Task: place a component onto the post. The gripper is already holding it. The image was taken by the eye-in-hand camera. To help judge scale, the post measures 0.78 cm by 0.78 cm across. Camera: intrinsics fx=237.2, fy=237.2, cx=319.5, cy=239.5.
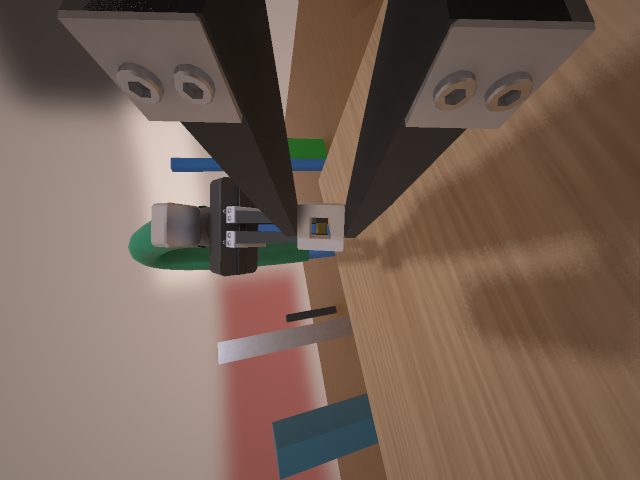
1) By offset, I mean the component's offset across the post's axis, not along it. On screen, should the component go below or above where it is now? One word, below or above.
below
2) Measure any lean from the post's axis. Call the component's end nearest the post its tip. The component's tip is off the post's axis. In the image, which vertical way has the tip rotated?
Up
